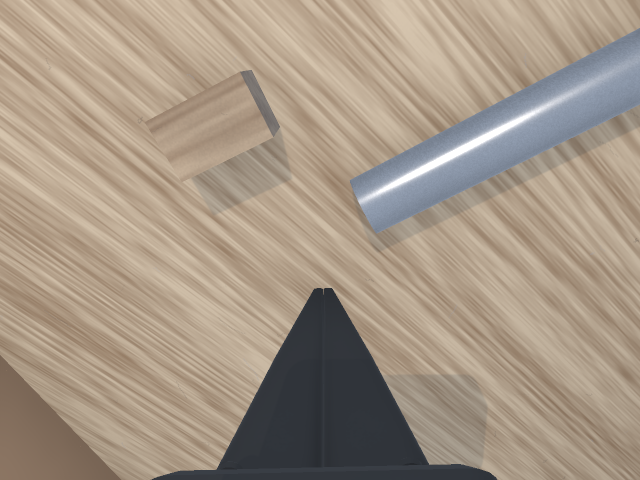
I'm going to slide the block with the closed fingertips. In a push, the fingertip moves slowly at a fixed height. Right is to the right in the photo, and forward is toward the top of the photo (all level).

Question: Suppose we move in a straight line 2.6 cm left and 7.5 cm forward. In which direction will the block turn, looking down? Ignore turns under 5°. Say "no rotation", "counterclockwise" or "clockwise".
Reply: counterclockwise
